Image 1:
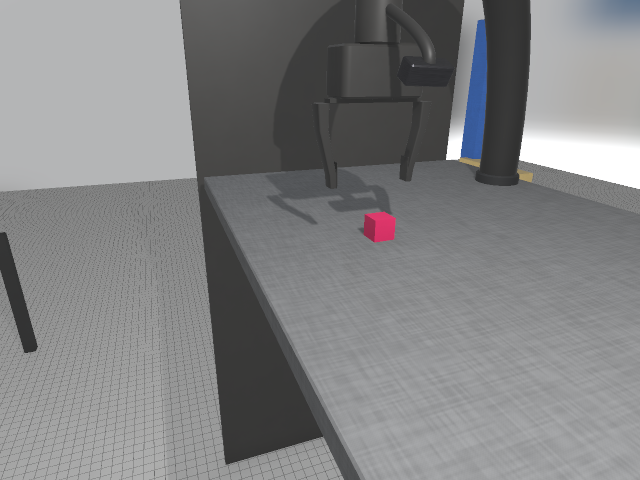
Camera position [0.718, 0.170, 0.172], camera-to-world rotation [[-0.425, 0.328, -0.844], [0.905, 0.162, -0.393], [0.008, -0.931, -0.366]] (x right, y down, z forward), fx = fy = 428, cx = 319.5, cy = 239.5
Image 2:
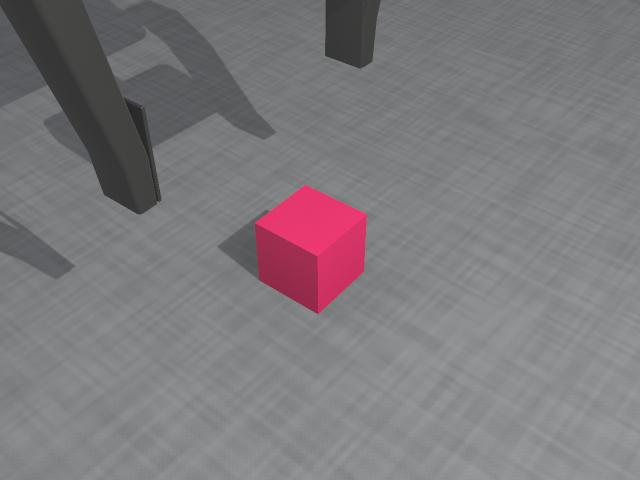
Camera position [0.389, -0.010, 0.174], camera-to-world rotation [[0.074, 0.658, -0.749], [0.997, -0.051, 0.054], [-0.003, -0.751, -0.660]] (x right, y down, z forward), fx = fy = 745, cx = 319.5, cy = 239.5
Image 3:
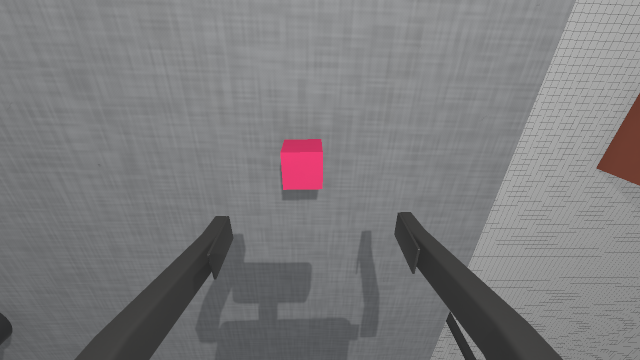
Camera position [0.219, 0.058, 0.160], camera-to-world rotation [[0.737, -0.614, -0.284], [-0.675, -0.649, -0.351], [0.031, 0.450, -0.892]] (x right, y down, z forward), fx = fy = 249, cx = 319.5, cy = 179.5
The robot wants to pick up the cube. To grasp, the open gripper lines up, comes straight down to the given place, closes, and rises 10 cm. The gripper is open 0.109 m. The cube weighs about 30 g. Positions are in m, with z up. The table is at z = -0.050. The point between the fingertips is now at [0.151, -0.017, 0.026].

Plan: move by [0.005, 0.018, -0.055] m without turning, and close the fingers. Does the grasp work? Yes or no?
Yes

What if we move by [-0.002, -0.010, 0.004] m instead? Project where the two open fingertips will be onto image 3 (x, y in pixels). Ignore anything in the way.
[239, 241] and [403, 237]

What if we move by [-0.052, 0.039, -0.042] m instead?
[167, 203] and [301, 200]

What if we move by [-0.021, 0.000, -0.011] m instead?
[217, 233] and [367, 230]
